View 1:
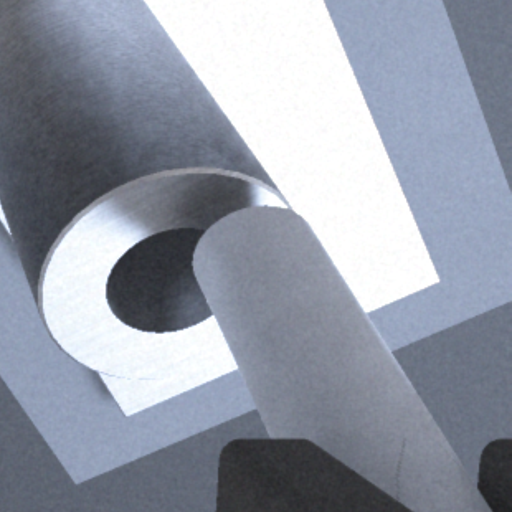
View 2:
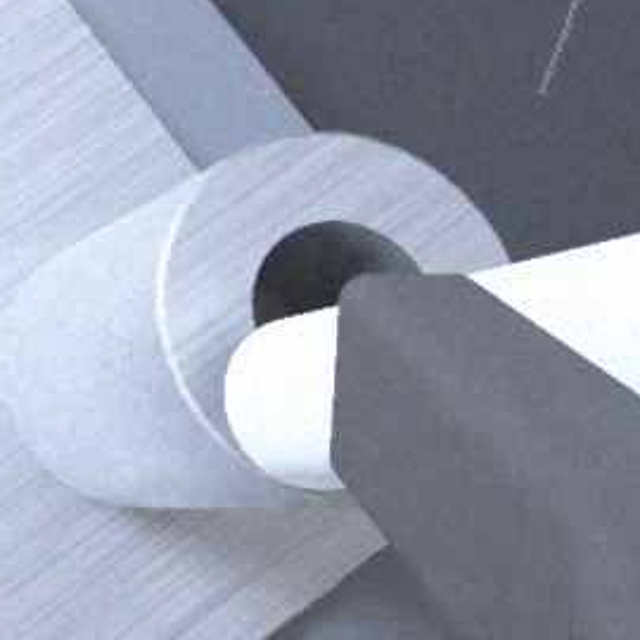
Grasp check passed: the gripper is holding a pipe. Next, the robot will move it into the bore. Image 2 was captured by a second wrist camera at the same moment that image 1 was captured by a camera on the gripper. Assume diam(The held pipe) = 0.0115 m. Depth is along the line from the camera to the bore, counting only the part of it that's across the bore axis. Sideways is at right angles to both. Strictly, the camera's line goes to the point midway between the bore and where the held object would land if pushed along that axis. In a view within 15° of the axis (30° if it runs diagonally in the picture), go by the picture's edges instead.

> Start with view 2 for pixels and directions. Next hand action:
Swing the pipe's rear end 3 degrees to the near side, pivoting on its leading end. Shift the pipe 5.4 mm toward the top of the picture and 6.4 mm to the far side. Then slide it straight in.
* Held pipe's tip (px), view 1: (254, 254)
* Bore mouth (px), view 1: (172, 282)
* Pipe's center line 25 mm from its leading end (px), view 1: (353, 436)
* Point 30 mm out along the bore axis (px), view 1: (285, 501)
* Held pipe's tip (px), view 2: (306, 402)
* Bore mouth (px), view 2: (344, 313)
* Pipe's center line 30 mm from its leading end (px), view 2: (544, 372)
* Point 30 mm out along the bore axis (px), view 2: (553, 258)
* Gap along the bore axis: 4.3 mm
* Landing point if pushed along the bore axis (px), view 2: (283, 406)
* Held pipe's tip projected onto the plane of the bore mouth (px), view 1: (238, 229)
